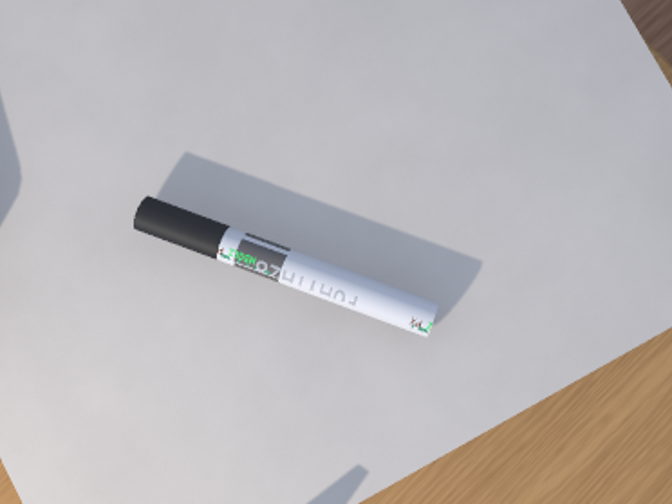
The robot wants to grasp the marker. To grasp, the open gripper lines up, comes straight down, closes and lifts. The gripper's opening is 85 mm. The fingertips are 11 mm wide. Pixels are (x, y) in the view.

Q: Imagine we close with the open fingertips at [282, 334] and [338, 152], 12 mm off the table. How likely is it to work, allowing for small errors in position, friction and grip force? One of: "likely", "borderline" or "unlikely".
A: borderline
